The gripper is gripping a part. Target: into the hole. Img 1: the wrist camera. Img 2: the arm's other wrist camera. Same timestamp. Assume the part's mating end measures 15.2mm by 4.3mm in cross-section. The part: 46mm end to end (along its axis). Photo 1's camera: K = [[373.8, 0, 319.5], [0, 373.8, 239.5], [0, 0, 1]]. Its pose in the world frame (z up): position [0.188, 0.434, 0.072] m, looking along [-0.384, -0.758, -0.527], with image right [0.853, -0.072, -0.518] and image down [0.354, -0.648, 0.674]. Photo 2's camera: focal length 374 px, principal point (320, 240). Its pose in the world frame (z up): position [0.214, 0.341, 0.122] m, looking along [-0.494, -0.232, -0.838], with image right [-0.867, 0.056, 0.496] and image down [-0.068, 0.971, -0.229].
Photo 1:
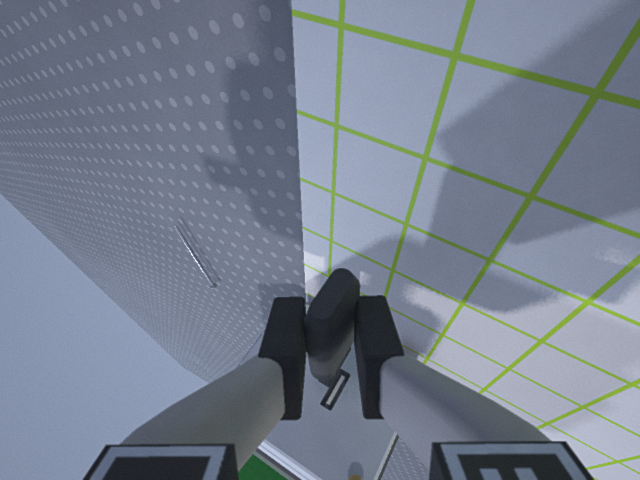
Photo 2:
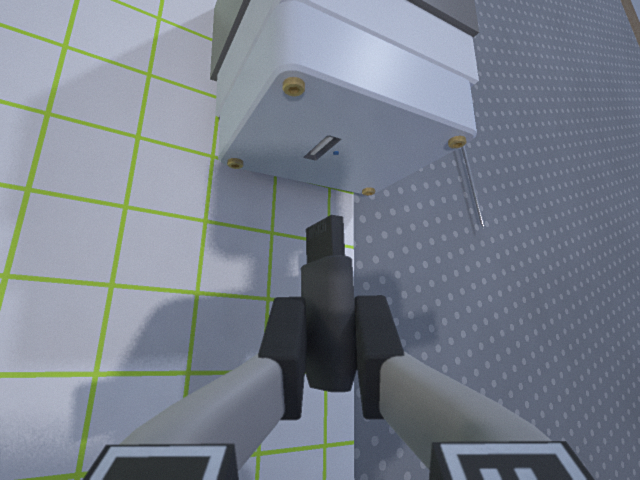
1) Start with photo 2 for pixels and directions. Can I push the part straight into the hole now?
Yes. It's lined up and straight, so guide it straight in.
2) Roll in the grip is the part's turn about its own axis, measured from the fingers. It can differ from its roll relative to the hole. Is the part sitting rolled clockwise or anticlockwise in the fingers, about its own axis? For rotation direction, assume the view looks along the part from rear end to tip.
clockwise
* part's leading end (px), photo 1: (335, 364)
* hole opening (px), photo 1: (335, 389)
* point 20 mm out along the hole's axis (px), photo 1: (335, 370)
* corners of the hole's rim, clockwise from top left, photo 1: (340, 368), (351, 374), (330, 411), (319, 404)
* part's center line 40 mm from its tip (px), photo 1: (332, 304)
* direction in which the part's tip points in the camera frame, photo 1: [0.05, 0.64, 0.77]
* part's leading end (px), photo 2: (323, 222)
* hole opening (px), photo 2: (321, 148)
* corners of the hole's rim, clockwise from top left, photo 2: (302, 157), (327, 134), (342, 138), (316, 160)
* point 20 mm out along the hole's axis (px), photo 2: (322, 209)
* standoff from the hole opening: 23.8 mm
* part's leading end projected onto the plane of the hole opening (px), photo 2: (321, 149)
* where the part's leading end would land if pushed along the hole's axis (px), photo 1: (335, 388)
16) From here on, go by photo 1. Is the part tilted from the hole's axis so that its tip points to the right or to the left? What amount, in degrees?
right, 0.5°
